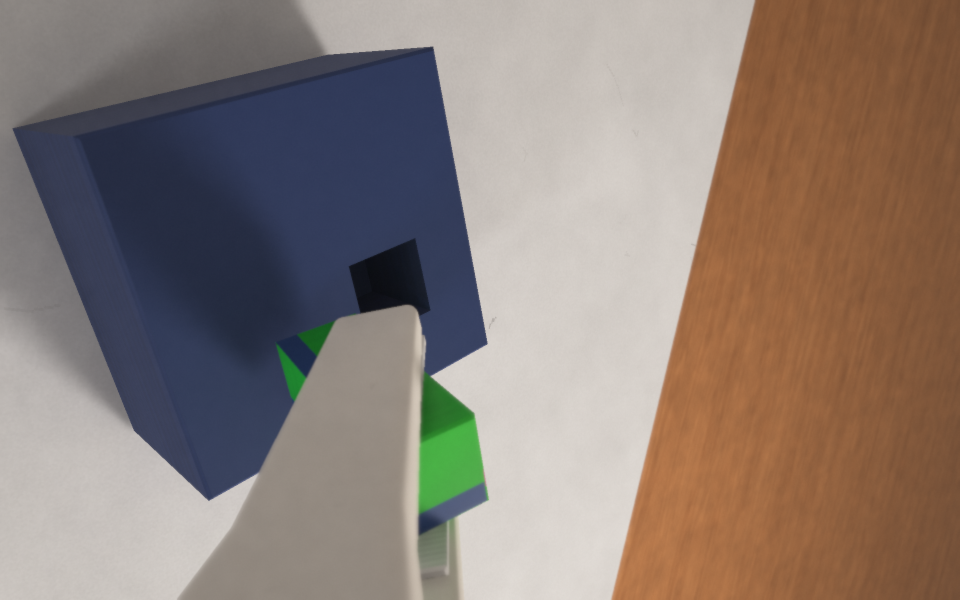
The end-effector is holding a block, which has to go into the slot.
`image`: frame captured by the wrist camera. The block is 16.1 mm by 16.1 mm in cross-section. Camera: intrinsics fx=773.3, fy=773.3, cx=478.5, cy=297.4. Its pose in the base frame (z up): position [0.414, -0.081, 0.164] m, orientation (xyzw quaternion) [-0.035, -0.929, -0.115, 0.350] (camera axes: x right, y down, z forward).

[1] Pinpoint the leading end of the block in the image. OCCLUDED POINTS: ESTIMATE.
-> [324, 363]
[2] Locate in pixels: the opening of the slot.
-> [391, 289]
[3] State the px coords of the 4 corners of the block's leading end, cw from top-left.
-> [278, 342], [352, 315], [367, 381], [297, 410]
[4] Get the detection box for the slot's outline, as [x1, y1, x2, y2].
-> [348, 238, 430, 341]
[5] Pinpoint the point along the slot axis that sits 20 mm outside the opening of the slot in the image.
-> [450, 307]
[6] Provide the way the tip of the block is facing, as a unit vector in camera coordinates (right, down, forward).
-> [-0.51, -0.30, 0.81]
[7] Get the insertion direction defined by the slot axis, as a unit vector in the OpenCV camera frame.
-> [-0.66, -0.19, 0.73]
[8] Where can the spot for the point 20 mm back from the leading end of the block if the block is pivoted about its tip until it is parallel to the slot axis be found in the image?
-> [383, 391]
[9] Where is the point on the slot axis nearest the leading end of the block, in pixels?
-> [411, 295]
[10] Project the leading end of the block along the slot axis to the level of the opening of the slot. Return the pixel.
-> [306, 354]
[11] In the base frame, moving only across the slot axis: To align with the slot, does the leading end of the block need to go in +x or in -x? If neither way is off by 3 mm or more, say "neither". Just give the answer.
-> -x
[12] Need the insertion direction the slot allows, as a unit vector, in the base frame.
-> [0.00, 0.00, -1.00]
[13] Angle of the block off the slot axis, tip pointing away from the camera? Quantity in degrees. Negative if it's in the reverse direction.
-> 7
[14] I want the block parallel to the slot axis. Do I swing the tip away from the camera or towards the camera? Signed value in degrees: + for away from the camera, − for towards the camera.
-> -7
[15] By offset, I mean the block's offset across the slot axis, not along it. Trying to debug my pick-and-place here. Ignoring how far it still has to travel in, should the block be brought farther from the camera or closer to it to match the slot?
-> Farther
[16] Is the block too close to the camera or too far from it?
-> Too close
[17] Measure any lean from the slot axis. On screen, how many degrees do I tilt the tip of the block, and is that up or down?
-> 10°, down
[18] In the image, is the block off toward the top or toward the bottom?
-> Bottom
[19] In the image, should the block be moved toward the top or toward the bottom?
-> Top
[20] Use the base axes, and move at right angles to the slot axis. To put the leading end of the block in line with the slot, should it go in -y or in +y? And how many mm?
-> 10 mm -y
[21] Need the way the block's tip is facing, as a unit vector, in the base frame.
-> [-0.18, -0.09, -0.98]
